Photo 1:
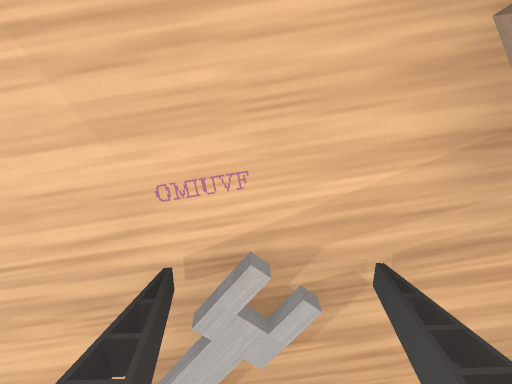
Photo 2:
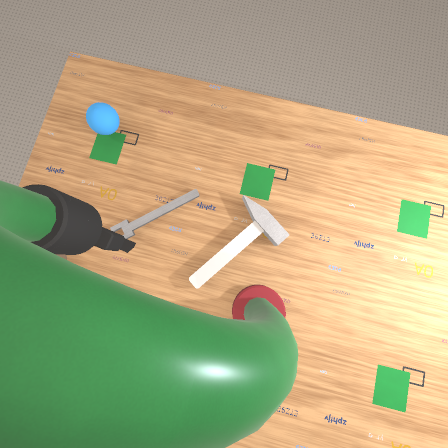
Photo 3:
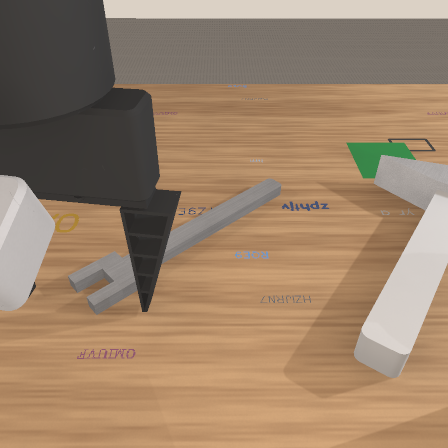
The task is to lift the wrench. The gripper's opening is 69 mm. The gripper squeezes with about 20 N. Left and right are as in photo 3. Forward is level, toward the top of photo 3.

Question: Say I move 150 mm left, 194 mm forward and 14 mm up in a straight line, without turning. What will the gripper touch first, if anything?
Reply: The wrench
